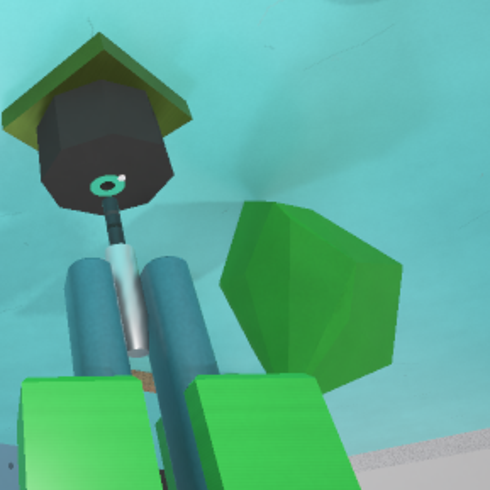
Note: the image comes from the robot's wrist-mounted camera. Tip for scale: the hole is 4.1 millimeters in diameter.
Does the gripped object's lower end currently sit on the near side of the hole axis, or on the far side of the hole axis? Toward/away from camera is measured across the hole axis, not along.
near side
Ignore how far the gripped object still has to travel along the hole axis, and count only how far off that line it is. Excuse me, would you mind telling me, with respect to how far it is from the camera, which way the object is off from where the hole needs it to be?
Too near the camera
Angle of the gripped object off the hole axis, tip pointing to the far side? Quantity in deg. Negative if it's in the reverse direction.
+2
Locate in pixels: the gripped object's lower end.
(109,199)
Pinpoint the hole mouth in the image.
(107,185)
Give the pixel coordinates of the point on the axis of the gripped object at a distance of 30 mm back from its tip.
(132,324)
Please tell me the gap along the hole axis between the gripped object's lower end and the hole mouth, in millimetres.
12.4 mm
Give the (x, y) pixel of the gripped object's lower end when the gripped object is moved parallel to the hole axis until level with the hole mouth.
(101,159)
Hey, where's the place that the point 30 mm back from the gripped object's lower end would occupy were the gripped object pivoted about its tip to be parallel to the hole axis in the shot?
(133,325)
